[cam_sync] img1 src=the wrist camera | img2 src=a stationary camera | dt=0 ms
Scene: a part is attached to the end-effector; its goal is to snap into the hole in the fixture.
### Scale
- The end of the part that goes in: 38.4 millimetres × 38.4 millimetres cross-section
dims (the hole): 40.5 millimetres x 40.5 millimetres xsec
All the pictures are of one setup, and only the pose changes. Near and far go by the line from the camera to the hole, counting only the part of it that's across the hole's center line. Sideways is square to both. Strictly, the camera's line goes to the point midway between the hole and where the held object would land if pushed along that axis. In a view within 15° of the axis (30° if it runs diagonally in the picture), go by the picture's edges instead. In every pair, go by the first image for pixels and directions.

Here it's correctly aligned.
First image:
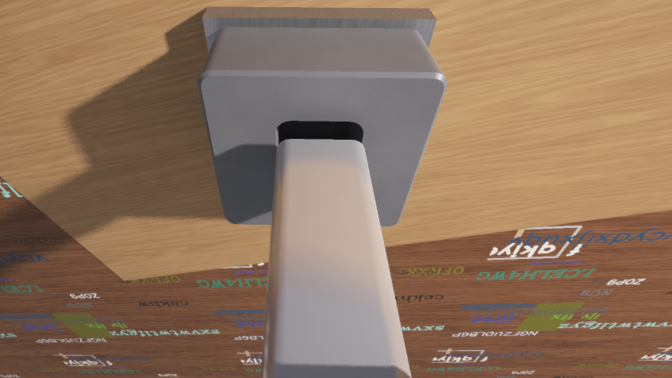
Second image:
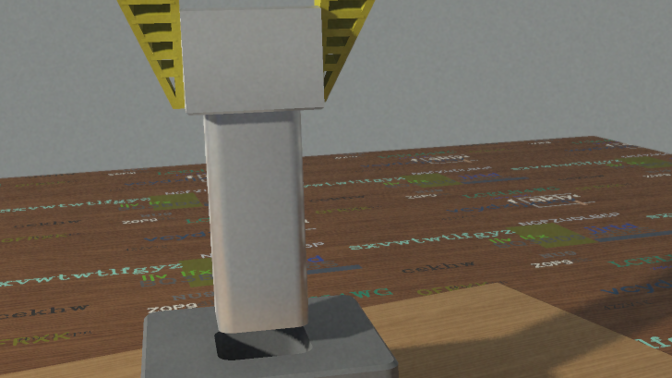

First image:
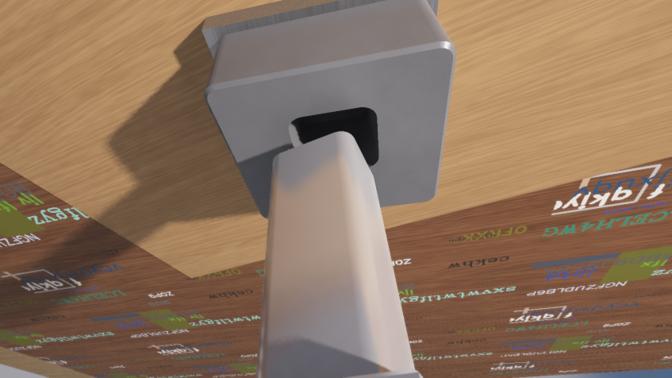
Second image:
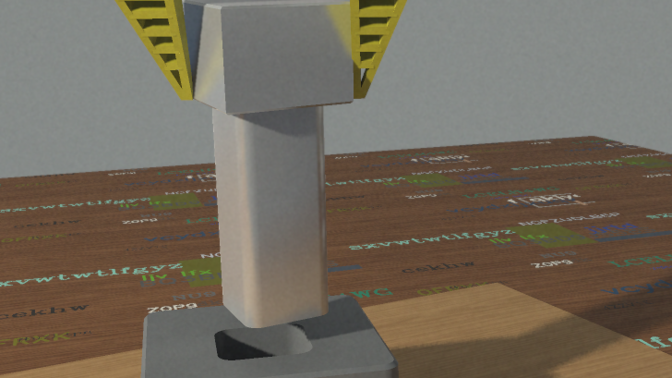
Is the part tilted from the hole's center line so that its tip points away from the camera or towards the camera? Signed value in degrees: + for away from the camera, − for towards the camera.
4
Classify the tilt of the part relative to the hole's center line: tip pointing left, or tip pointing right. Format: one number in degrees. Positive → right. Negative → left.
0
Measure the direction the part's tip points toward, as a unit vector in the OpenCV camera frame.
[0.02, -0.69, 0.73]

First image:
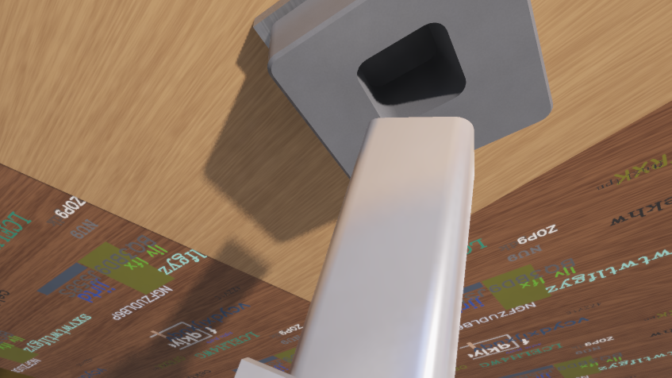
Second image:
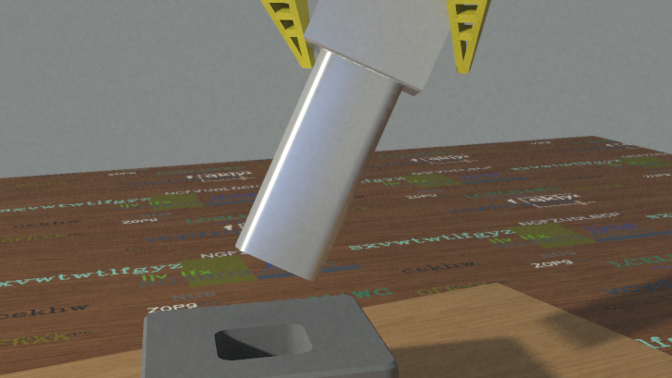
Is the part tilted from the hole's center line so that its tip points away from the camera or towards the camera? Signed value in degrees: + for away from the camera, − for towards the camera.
-2
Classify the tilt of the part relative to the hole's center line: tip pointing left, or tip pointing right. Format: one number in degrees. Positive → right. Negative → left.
26
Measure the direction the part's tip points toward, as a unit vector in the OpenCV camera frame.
[0.35, -0.79, 0.51]

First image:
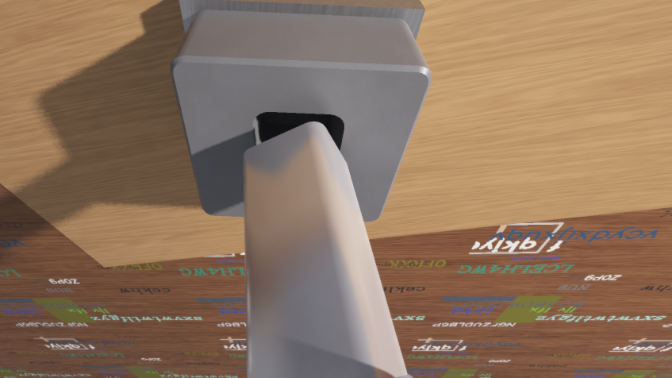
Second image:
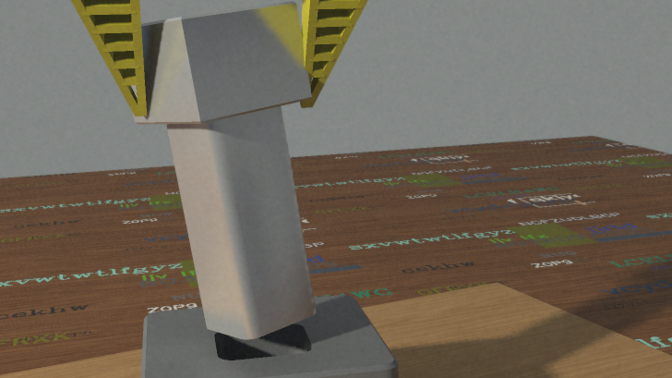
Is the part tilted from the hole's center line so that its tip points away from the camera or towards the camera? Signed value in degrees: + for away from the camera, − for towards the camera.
-2
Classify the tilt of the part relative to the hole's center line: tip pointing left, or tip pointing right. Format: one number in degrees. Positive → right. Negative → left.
-7
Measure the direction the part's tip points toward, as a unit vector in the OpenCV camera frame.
[-0.10, -0.73, 0.67]

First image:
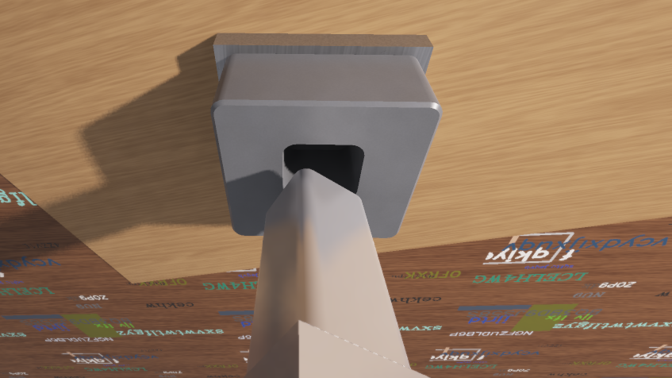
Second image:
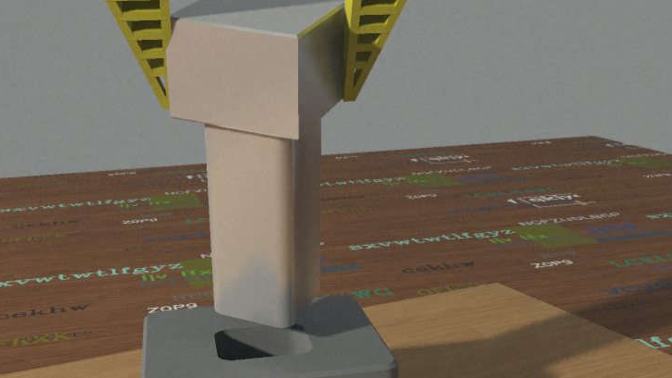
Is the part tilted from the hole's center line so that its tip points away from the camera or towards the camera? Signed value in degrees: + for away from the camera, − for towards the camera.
16
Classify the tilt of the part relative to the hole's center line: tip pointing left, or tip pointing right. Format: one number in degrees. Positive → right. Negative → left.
-2
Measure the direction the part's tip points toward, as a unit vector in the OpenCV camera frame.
[0.02, -0.47, 0.88]

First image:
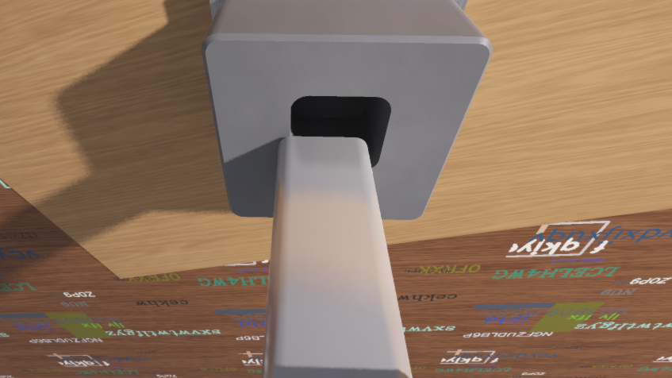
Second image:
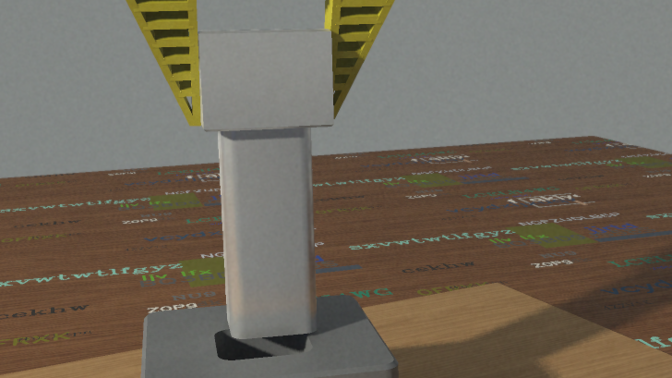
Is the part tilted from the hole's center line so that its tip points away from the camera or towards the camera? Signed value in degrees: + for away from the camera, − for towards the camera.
-1
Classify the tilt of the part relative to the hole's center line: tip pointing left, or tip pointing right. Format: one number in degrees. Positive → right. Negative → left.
1
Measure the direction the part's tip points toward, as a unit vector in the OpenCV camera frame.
[0.03, -0.70, 0.71]
